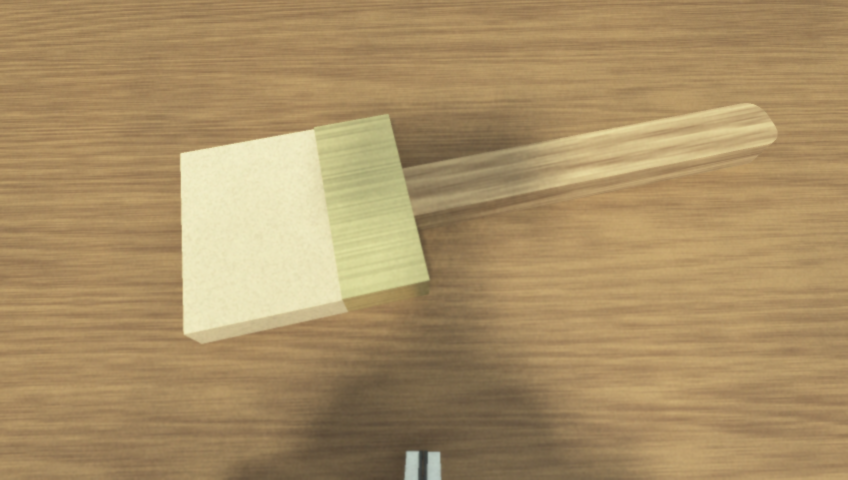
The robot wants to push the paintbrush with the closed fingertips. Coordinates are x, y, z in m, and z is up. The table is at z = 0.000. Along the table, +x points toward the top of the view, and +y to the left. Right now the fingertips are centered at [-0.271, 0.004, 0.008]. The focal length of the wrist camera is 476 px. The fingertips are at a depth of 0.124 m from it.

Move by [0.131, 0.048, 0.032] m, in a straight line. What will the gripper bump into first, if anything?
Nothing

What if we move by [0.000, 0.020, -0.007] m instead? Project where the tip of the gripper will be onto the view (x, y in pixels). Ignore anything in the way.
[351, 467]

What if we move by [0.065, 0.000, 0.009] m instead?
[423, 226]

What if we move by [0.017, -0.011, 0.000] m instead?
[462, 397]
